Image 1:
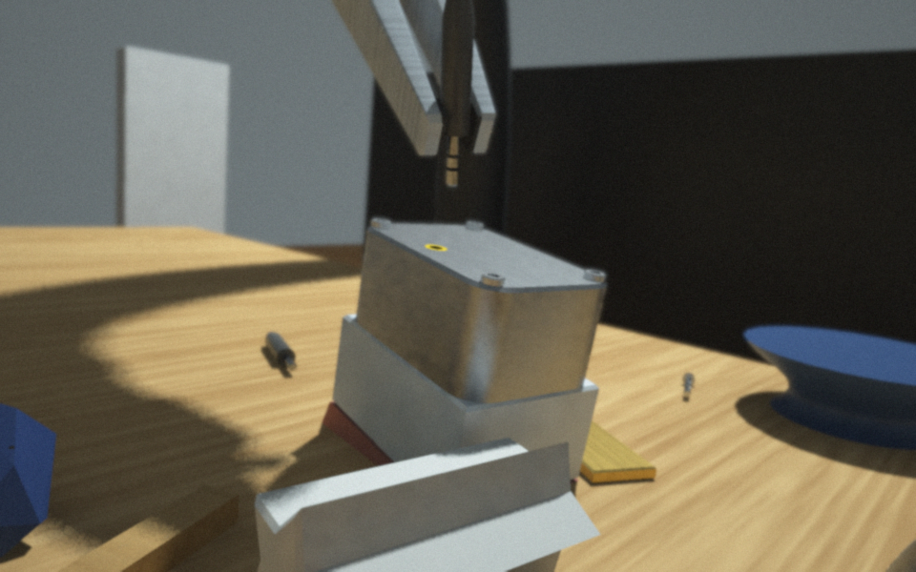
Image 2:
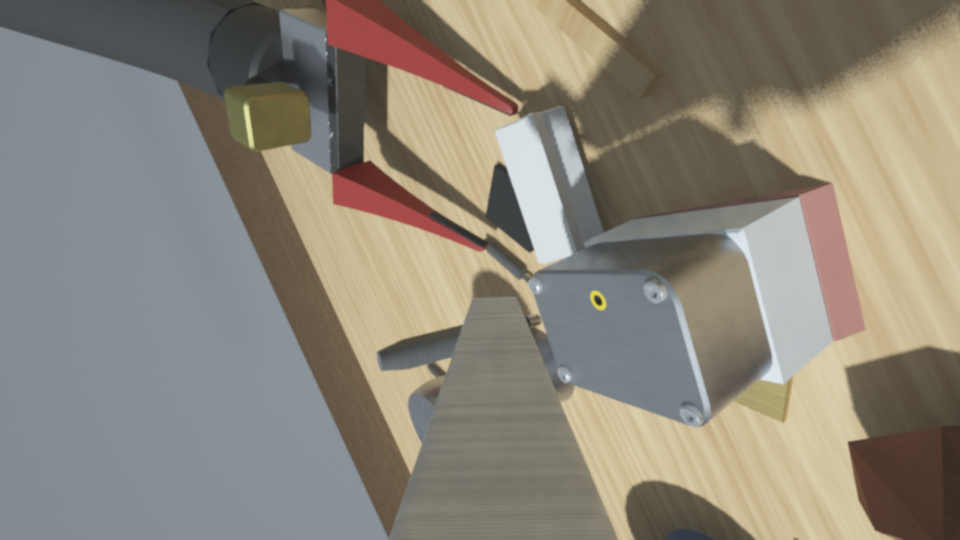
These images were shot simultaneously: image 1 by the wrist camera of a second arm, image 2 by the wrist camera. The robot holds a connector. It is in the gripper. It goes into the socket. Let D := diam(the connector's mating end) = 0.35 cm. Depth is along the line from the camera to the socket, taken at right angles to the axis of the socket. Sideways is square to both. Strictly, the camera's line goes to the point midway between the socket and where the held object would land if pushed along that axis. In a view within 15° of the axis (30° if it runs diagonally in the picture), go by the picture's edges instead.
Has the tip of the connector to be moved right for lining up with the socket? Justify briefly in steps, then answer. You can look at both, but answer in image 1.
Leading end at [452, 185], socket at [436, 247]
Gap along the axis ≈ 19.2 mm
Pushed straight in, it lands at [441, 252]
Its miss has a component of 6.4 px right
Scale that way ≈ 3.54 px/mm
Offset = 6.4 / 3.54 = 1.8 mm
Answer: no
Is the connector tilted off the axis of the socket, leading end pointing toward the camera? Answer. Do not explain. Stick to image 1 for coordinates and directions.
no
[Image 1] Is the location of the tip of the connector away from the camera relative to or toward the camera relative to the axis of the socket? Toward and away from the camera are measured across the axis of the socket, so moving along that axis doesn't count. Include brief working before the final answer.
Image 1: leading end at [452, 185], socket at [436, 247]
Image 2: leading end at [539, 319], socket at [598, 300]
Let g be the gap along the axis, d the offset away from image 1's camera, and s the offset to the right in image 1
s ≈ 1.8 mm
In image 1 it looks 17.5 mm out along the axis: 0.98 g + 0.22 d = 17.5
In image 2 it looks -3.5 mm across the axis (down is positive): 0.85 d + 0.53 s = -3.5
Solving: g = 19.0 mm, d = -5.2 mm
Answer: toward
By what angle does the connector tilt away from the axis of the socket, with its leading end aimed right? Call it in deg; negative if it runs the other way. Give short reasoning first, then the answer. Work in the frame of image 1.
Leading end at [452, 185]
30 mm back along its center line: [456, 70]
If it were straight, that would be at [471, 71]
The difference has a component of 14.6 px left
At about 3.9 px/mm, that's 14.6 / 3.9 = 3.7 mm
Its tail end leans asin(3.7 / 30) = 7° that way, so its leading end points right
Answer: 7
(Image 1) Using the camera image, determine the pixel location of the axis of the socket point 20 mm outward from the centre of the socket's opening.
[447, 178]
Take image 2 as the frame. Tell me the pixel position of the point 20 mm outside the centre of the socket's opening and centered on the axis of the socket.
[549, 327]
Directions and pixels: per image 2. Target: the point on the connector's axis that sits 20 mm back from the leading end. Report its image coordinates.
[480, 334]
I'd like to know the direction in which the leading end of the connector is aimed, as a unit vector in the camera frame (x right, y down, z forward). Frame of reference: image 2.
[0.90, -0.17, 0.41]
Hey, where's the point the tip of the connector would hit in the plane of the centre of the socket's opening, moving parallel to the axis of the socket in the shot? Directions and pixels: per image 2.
[585, 294]
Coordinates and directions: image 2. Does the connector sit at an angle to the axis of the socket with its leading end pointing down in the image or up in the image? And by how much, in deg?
11 degrees down
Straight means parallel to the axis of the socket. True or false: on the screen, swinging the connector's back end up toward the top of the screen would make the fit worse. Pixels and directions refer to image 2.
True
